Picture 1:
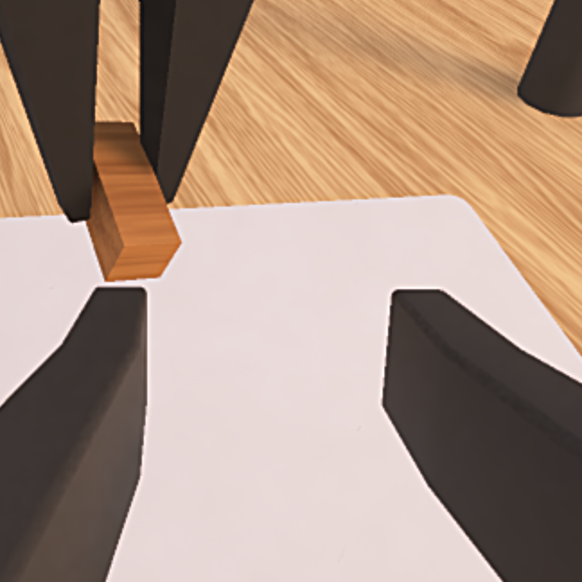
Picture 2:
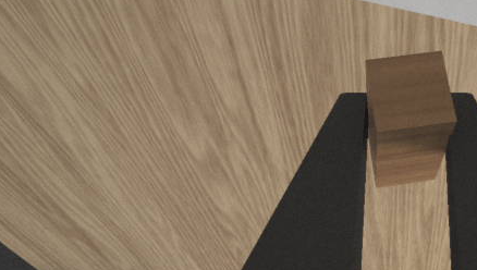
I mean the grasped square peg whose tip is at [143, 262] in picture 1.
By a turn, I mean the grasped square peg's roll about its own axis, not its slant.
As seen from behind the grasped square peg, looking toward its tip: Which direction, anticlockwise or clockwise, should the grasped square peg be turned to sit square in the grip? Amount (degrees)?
10° clockwise

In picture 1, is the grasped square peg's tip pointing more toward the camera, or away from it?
toward

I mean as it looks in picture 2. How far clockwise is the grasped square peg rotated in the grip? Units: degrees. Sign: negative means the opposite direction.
-10

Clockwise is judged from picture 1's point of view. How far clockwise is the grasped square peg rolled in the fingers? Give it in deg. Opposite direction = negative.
10

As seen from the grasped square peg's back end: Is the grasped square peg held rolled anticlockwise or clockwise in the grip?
anticlockwise
